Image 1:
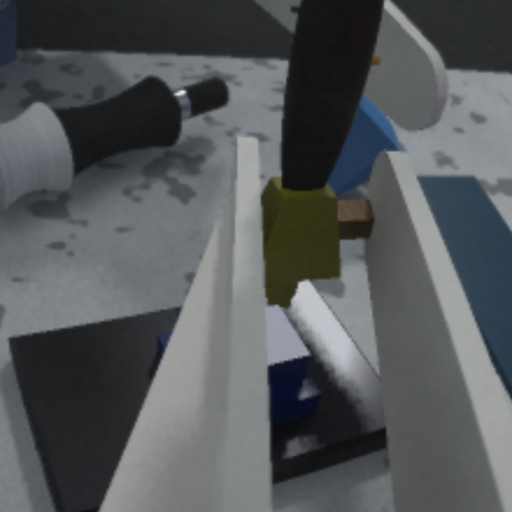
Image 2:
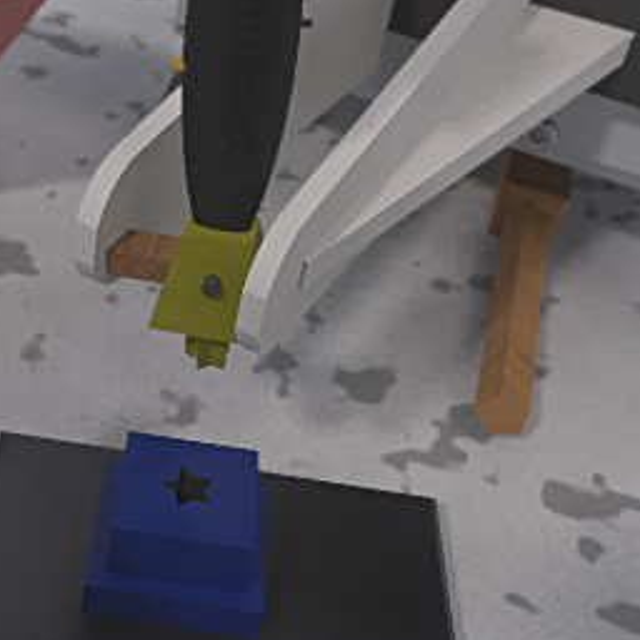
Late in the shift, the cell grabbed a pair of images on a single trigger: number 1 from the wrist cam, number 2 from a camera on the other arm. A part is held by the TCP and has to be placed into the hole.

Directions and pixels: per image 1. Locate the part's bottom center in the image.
(277, 298)

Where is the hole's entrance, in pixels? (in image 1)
(243, 331)

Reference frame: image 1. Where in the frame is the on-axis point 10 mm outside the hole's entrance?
(252, 276)

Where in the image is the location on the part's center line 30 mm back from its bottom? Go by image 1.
(329, 69)

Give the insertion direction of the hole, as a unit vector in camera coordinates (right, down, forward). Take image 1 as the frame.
[-0.08, 0.85, 0.52]

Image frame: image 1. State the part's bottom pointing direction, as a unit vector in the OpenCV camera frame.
[-0.13, 0.87, 0.47]

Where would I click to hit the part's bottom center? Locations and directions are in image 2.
(207, 357)

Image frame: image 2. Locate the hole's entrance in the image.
(188, 487)

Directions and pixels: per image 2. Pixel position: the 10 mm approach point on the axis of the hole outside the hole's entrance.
(202, 416)

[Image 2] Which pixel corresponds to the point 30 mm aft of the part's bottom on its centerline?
(236, 86)

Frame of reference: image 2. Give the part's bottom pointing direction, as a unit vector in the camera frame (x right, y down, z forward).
[-0.02, 0.77, 0.64]

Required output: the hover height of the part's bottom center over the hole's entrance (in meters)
0.0119 m

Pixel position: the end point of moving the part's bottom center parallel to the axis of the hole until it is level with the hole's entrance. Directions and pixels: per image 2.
(191, 442)

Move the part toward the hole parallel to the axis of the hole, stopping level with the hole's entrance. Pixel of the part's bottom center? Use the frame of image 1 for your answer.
(263, 364)

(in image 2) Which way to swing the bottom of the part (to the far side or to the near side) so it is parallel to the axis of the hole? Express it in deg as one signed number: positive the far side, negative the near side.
-2

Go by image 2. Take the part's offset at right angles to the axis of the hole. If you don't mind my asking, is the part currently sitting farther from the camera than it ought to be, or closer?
farther

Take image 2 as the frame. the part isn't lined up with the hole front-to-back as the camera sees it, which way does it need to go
forward, toward the camera

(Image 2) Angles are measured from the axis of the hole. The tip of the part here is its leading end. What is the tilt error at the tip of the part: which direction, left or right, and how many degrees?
Right, 4°

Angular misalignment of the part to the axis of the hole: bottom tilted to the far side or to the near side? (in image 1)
Near side
